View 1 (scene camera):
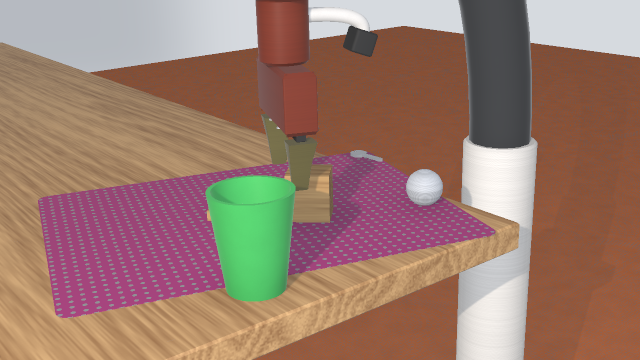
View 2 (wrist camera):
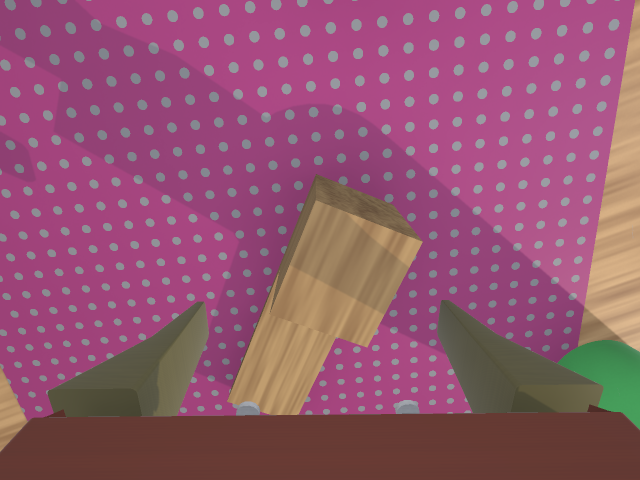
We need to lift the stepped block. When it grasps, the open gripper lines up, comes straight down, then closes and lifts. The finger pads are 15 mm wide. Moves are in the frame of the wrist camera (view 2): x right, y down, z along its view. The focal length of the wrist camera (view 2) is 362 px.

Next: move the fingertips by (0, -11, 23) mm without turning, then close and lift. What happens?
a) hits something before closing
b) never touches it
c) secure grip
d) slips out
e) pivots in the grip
c
